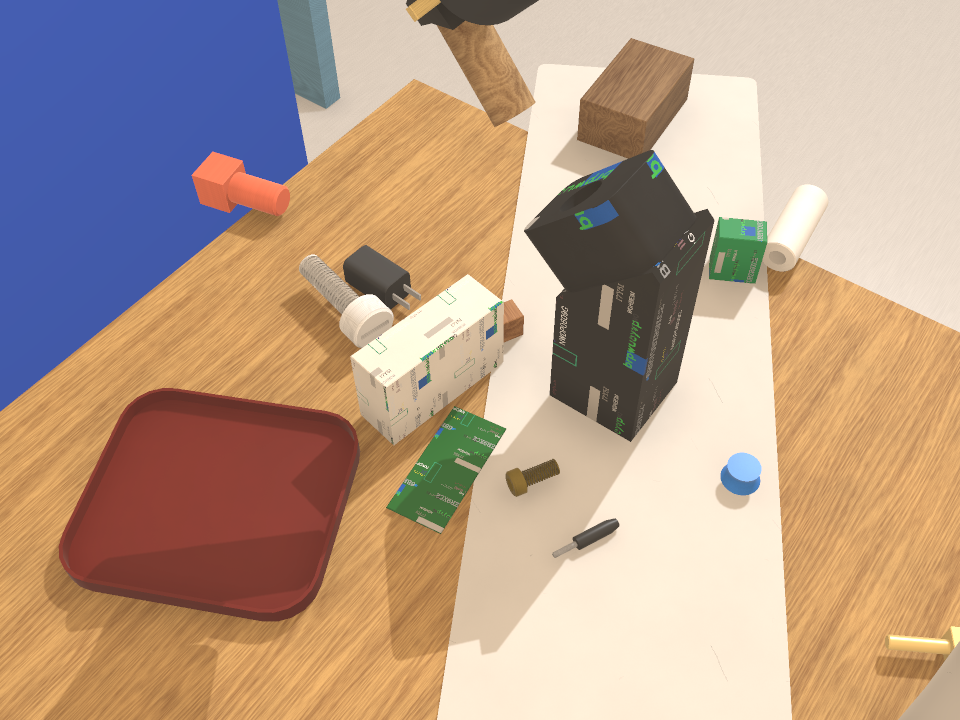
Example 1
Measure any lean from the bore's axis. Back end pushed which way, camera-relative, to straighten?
Toward the camera.

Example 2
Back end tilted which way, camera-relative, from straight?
Away from the camera.

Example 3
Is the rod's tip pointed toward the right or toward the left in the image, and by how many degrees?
Toward the left, 5°

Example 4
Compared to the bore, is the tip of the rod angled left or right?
Left.

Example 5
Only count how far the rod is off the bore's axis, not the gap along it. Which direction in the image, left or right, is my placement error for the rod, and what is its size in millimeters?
Left, 5.2 mm

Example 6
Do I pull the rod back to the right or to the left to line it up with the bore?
right
